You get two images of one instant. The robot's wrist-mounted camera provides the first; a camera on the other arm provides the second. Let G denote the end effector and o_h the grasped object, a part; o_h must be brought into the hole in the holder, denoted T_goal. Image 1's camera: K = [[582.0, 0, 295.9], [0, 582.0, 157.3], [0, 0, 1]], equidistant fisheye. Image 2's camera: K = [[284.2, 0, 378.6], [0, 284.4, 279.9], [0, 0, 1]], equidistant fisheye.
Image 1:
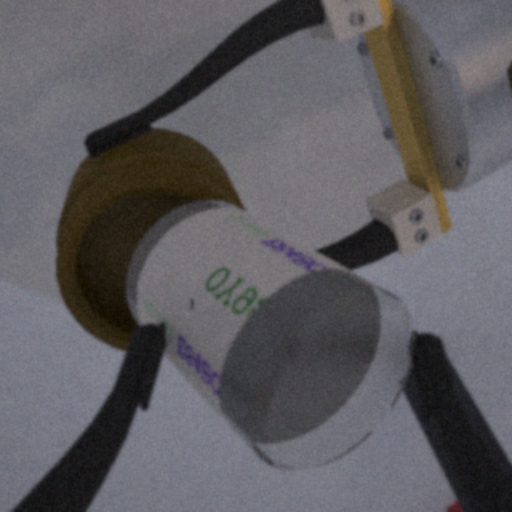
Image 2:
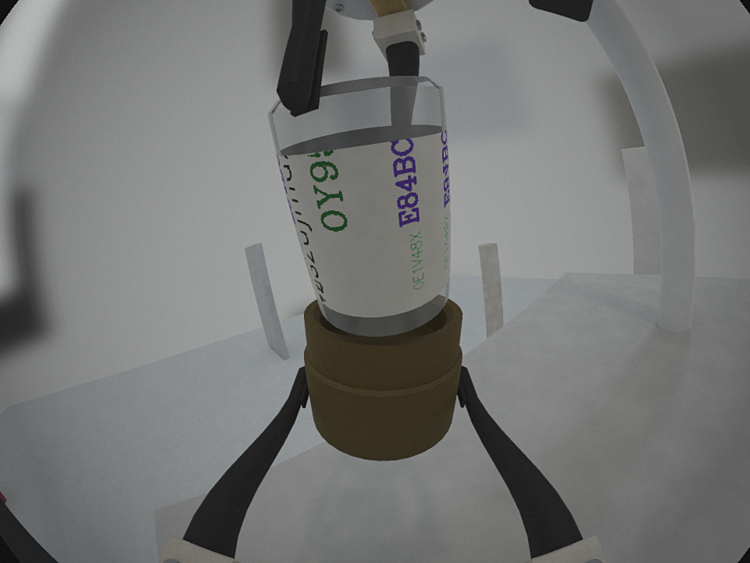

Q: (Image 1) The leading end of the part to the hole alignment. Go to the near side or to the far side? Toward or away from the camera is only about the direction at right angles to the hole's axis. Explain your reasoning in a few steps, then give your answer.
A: Image 1: leading end at [195, 271], hole at [157, 272]
Image 2: leading end at [384, 293], hole at [383, 308]
Let g be the gap along the axis, d the offset away from image 1's camera, and s the offset to the right in image 1
s ≈ 9.2 mm
In image 1 it looks 0.6 mm out along the axis: 0.46 g + 0.89 d - 0.06 s = 0.6
In image 2 it looks 4.1 mm out along the axis: 0.94 g + 0.09 d - 0.34 s = 4.1
Solving: g = 8.0 mm, d = -2.8 mm
Final answer: Far side
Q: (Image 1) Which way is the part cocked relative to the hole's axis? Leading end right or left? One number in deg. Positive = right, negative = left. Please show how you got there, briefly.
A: Leading end at [195, 271]
50 mm back along its center line: [331, 380]
If it were straight, that would be at [231, 410]
The difference has a component of 107.8 px right
At about 5.96 px/mm, that's 107.8 / 5.96 = 18.1 mm
Its back end leans asin(18.1 / 50) = 21° that way, so its leading end points left
Final answer: -21
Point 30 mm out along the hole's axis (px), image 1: [165, 340]
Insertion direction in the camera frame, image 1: [-0.26, -0.28, 0.92]
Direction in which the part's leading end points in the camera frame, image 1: [-0.60, -0.23, 0.77]
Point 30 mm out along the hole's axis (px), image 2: [383, 213]
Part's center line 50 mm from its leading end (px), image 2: [356, 104]
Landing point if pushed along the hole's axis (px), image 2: [384, 320]
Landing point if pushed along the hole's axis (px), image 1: [192, 257]
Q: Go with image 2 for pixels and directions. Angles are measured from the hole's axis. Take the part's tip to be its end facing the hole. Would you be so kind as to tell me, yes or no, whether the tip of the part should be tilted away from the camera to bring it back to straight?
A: No
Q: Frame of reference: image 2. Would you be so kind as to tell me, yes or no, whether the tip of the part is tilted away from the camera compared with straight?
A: Yes
